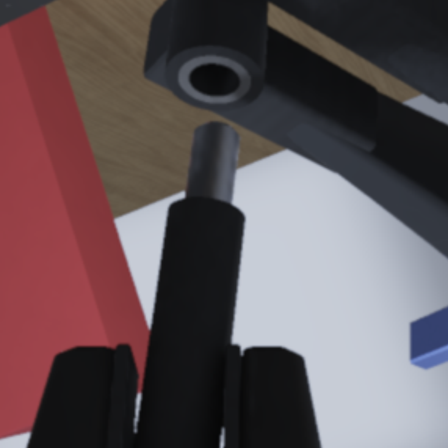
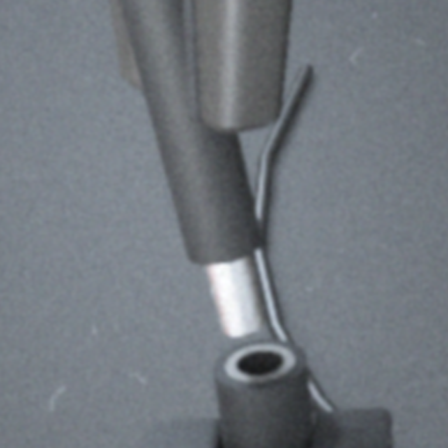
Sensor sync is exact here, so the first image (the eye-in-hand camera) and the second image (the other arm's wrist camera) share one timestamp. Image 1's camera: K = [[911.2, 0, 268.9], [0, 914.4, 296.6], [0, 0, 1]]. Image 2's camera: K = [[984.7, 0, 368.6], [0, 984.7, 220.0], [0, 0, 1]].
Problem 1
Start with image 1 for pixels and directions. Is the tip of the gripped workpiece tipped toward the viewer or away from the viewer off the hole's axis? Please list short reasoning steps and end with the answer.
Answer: Tip at (217, 129)
30 mm back along its center line: (185, 378)
If it were straight, that would be at (197, 370)
The difference has a component of 9.9 px away from the viewer
At about 3.46 px/mm, that's 9.9 / 3.46 = 2.9 mm
Its rear end leans asin(2.9 / 30) = 6° that way, so its tip points toward the viewer
Final answer: toward
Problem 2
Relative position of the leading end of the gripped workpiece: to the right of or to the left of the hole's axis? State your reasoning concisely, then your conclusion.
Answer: Tip at (217, 129), hole at (214, 80)
Gap along the axis ≈ 5.9 mm
Pushed straight in, it lands at (220, 89)
Its miss has a component of 7.1 px to the right
Scale that way ≈ 8.45 px/mm
Offset = 7.1 / 8.45 = 0.8 mm
Final answer: right
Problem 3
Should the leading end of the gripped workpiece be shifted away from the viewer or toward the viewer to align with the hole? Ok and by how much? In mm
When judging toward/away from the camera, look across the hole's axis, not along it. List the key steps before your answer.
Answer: Image 1: tip at (217, 129), hole at (214, 80)
Image 2: tip at (245, 328), hole at (260, 363)
Let g be the gap along the axis, d the offset away from image 1's camera, and s the offset to the right in image 1
s ≈ 0.8 mm
In image 1 it looks 5.6 mm out along the axis: 0.78 g + 0.63 d = 5.6
In image 2 it looks -1.2 mm across the axis (right is positive): -0.93 d + 0.38 s = -1.2
Solving: g = 5.9 mm, d = 1.6 mm
Final answer: toward, 1.6 mm
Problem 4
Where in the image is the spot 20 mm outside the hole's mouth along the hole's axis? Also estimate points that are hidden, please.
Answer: (201, 227)
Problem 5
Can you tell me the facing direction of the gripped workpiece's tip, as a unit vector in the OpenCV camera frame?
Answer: [0.09, -0.93, 0.35]
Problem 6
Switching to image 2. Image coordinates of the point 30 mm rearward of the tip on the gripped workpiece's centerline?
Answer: (186, 91)
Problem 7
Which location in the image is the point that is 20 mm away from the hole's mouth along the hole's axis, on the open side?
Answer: (242, 215)
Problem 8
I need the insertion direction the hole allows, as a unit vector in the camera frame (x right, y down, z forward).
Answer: [0.06, 0.91, 0.40]
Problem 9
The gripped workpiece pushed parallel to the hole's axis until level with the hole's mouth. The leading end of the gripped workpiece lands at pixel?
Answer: (250, 370)
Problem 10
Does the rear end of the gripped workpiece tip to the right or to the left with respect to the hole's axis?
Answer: left
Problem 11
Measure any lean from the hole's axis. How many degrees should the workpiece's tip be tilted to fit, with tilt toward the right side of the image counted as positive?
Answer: -6°
